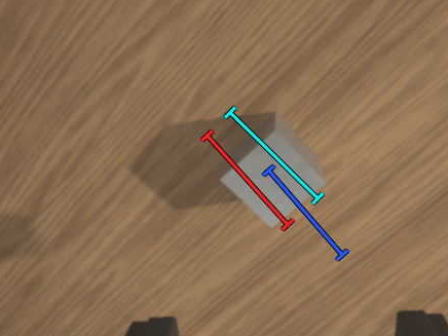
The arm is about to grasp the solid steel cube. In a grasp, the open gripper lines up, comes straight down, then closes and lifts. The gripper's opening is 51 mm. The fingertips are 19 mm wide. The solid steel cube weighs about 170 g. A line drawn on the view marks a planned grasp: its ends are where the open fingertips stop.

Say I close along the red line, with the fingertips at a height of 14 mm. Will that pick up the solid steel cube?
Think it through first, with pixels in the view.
Open fingertips: (207, 135) and (287, 224)
Way in: clear.
The fingers overlap it by 14 mm from their tips.
Width at the pads: 27 mm
Once gripped, the pads press on it head-on.
Weight: about 170 g
Center of mass: (273, 167), 10 mm horizontally from the middle of where it's gripped
The pads can hold that.
Answer: Yes
